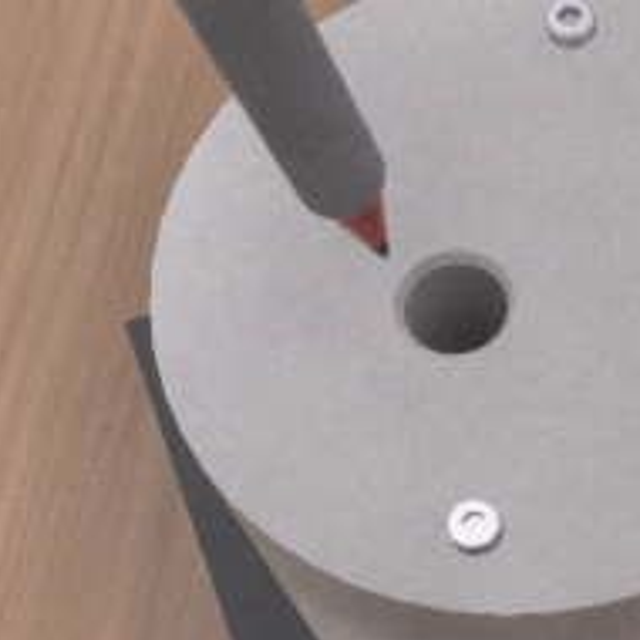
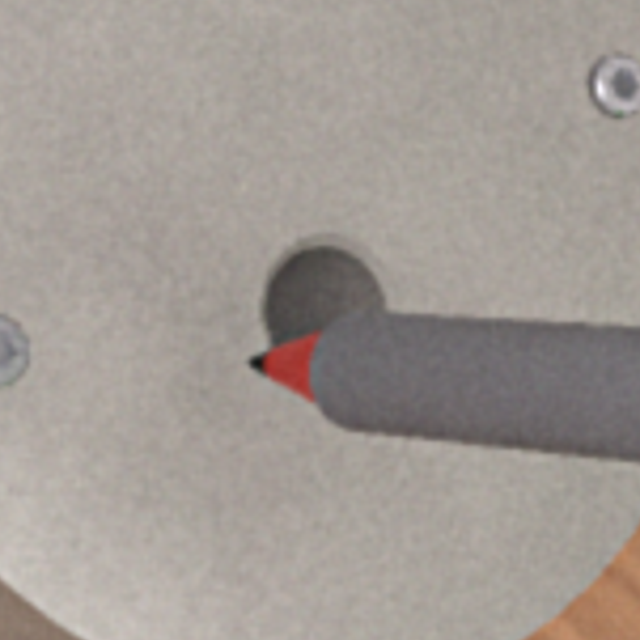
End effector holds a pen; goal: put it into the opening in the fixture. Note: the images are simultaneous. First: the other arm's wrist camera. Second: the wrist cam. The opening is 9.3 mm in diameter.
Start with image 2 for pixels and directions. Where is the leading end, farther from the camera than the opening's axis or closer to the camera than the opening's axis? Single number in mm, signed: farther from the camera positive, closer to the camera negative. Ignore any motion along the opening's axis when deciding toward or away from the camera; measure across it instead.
-7
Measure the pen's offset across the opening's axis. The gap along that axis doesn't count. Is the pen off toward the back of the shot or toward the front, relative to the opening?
Toward the front
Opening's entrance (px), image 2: [333, 313]
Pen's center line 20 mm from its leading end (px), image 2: [435, 377]
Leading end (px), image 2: [253, 362]
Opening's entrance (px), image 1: [454, 303]
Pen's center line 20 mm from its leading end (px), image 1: [307, 117]
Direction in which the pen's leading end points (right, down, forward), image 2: [-0.72, -0.06, 0.69]
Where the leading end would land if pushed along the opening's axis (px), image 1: [388, 262]
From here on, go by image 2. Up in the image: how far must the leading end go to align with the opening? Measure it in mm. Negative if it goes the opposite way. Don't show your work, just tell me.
3
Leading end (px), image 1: [385, 254]
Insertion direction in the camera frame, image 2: [-0.67, 0.05, 0.74]
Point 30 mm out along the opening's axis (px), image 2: [586, 276]
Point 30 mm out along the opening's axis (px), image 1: [370, 47]
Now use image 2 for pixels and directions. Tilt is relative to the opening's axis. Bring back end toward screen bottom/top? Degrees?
Toward screen top, 7°
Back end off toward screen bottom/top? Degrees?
Toward screen bottom, 7°
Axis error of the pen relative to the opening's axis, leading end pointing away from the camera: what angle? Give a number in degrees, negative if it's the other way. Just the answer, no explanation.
-4
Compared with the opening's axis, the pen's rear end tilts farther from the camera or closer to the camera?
Farther
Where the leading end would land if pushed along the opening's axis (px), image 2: [245, 363]
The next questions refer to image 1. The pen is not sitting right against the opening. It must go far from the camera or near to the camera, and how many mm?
Near to the camera, by 6 mm.
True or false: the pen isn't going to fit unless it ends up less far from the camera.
True
